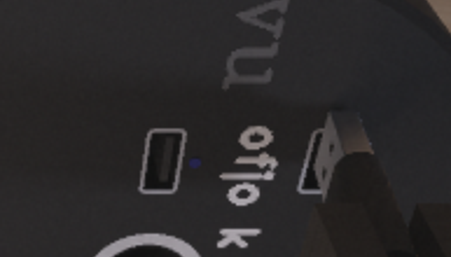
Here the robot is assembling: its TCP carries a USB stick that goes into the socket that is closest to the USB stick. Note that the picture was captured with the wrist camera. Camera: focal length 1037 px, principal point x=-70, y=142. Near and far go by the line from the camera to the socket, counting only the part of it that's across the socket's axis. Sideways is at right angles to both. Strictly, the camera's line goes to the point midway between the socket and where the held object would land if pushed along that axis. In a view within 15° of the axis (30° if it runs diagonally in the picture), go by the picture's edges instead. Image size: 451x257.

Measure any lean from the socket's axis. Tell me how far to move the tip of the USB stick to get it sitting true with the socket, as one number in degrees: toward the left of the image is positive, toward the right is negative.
4°

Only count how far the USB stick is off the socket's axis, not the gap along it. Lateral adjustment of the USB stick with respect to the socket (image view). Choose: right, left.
Left

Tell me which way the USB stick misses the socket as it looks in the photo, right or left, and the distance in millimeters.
Right, 3.0 millimeters

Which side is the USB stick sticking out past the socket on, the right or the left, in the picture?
right

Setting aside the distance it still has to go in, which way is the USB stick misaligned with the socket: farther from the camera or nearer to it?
Nearer

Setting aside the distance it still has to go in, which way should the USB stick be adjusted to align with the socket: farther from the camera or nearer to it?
Farther
